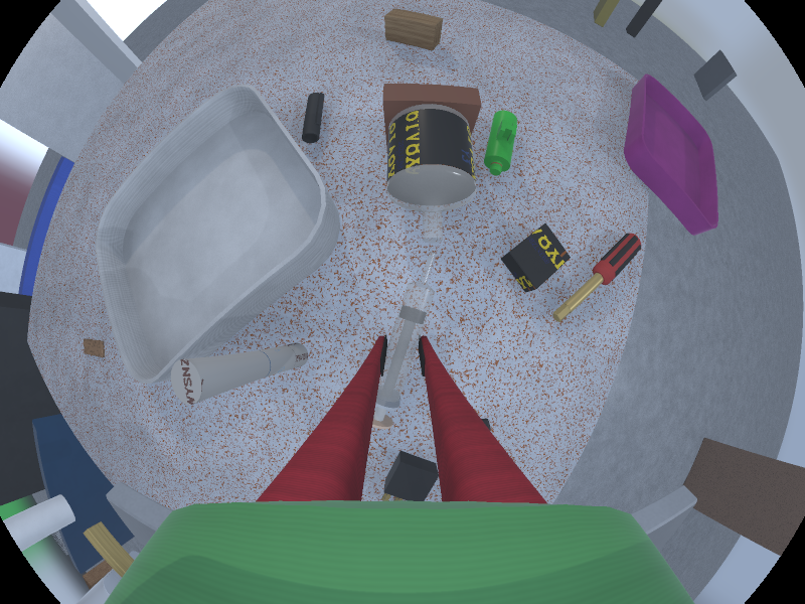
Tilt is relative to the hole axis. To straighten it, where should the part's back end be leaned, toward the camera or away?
It should be leaned toward the camera.
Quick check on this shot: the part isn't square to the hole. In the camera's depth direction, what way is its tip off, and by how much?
Toward the camera, 6.0°
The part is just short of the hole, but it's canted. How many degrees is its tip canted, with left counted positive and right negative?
-18.2°
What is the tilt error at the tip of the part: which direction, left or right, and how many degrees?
Right, 18.2°
